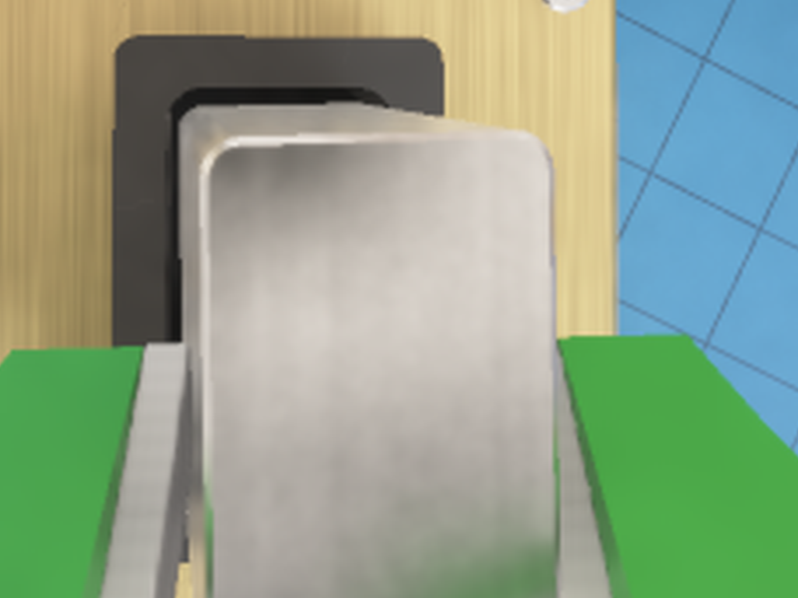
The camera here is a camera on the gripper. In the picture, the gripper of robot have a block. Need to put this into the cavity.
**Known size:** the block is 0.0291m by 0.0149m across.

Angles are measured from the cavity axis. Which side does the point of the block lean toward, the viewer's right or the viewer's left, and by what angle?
The viewer's left, 2°
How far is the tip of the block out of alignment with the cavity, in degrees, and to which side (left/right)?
2 degrees, left
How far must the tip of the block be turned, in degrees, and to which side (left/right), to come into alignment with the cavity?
2 degrees, right
